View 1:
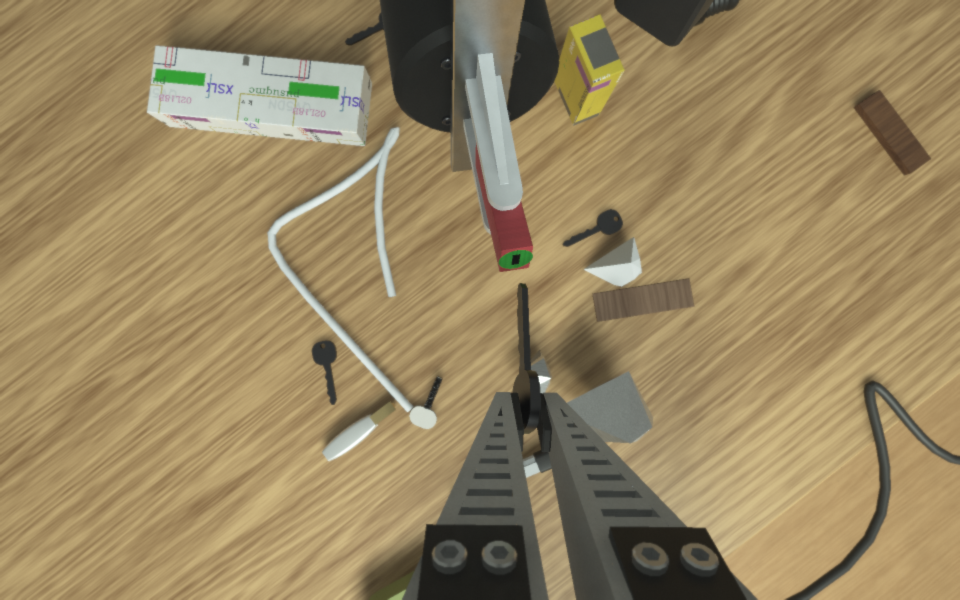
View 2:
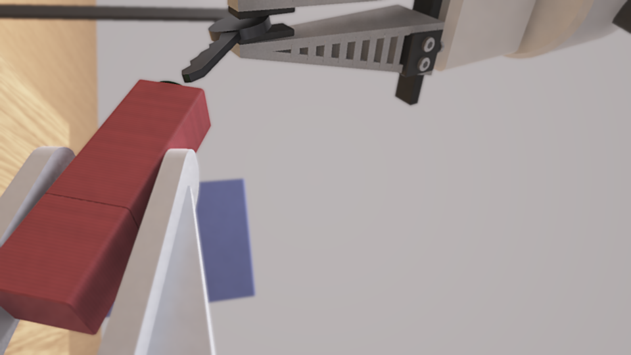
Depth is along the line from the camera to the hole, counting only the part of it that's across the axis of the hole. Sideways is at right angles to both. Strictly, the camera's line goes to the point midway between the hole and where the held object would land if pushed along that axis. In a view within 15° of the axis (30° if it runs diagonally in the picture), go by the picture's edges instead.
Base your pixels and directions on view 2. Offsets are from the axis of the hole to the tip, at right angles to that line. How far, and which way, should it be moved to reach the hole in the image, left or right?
1.2 mm right

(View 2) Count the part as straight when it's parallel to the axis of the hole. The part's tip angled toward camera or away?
toward

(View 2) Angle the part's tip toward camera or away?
away

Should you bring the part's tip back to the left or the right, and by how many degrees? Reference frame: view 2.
The right, 6°
